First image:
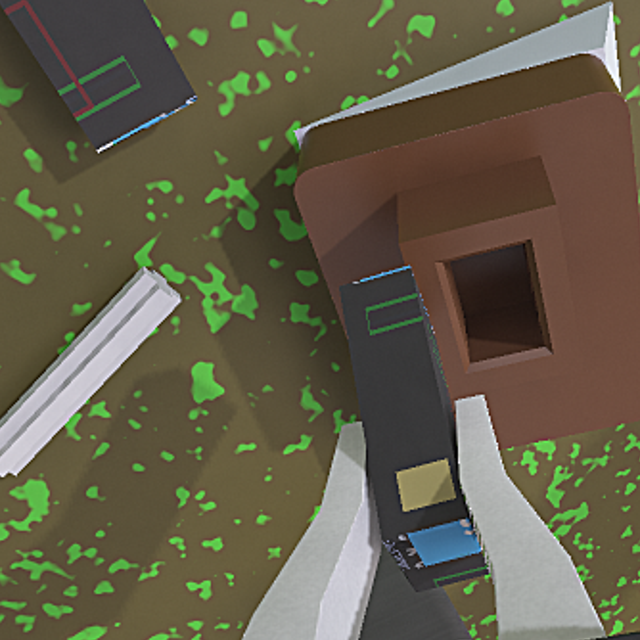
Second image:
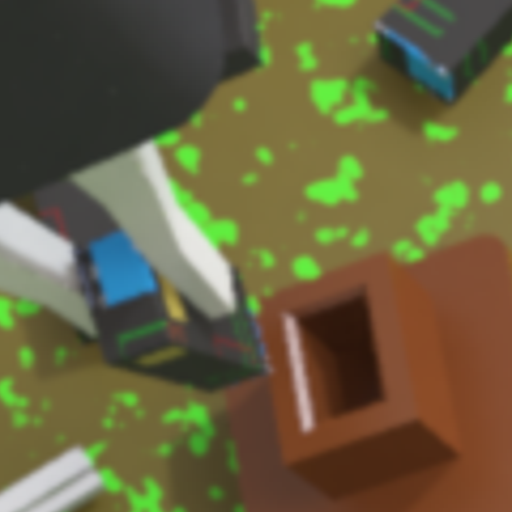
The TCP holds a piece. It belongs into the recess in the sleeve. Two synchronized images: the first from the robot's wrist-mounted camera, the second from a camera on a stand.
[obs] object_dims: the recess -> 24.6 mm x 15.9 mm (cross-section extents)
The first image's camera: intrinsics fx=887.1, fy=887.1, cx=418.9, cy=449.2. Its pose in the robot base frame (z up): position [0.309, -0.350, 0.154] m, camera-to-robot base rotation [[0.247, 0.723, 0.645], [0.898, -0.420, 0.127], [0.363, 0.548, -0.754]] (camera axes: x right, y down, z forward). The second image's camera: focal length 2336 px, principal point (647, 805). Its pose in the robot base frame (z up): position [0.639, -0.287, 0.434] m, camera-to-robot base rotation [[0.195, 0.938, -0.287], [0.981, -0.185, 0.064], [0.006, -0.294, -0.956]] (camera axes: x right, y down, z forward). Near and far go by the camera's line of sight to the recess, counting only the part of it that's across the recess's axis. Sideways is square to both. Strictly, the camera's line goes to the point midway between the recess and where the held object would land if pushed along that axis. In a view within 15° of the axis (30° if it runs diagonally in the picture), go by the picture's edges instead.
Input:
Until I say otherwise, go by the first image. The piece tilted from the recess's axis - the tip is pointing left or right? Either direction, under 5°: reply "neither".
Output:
left

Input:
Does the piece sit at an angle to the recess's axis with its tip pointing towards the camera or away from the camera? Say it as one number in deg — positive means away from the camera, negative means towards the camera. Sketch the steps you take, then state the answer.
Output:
If it were straight, the piece would be seen about 32° from end-on
It's seen about 50° from end-on
Its rear end leans 50 - 32 = 18° away from the camera, so its tip points towards the camera
Answer: -18

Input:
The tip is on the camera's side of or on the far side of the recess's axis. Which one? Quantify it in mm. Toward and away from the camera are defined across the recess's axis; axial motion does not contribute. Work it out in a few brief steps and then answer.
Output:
The first image: tip at (389, 311), recess at (496, 310)
The second image: tip at (225, 331), recess at (335, 357)
Let g be the gap along the axis, d the offset away from the first image's camera, and s the offset to the right in the first image
s ≈ -20.6 mm
In the first image it looks -3.6 mm out along the axis: 0.54 g + 0.83 d + 0.09 s = -3.6
In the second image it looks 19.8 mm out along the axis: 0.58 g - 0.6 d - 0.55 s = 19.8
Solving: g = 7.4 mm, d = -6.9 mm
Answer: 6.9 mm to the camera's side
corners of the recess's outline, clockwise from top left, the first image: (443, 266), (525, 246), (545, 350), (470, 367)
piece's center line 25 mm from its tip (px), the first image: (411, 421)
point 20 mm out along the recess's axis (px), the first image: (507, 369)
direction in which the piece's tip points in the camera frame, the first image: [-0.17, -0.84, 0.52]
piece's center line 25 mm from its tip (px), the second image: (177, 315)
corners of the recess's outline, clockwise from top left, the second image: (291, 317), (360, 291), (380, 398), (309, 423)
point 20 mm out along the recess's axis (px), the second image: (288, 317)
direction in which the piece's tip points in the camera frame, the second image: [0.19, -0.08, 0.98]
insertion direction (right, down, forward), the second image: [0.33, 0.21, 0.92]
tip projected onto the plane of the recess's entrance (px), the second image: (243, 345)
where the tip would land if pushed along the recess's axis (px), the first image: (389, 291)
